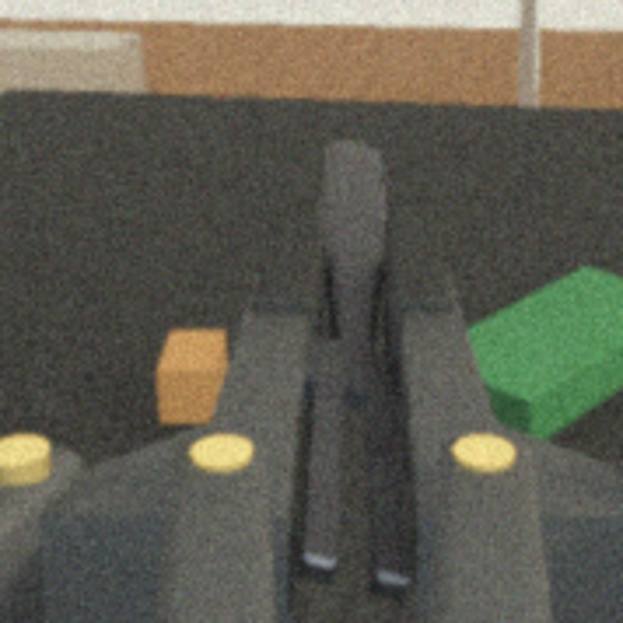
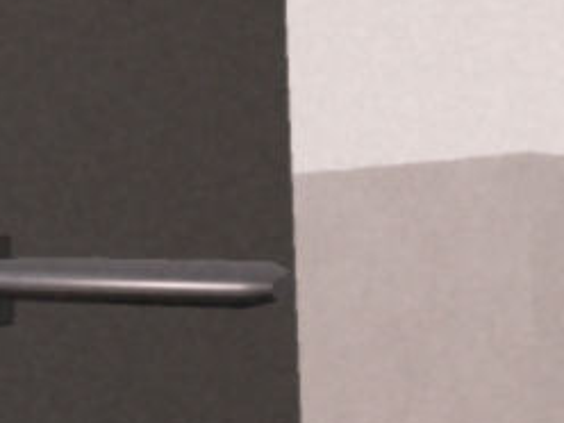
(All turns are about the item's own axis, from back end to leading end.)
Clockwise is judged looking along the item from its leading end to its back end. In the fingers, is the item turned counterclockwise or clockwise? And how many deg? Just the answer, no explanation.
counterclockwise, 15 deg
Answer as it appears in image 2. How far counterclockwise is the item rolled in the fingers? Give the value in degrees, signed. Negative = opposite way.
15
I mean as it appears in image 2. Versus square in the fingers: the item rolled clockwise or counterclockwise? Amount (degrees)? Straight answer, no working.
counterclockwise, 15 deg
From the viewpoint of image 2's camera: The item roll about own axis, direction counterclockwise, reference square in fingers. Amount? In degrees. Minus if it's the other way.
15
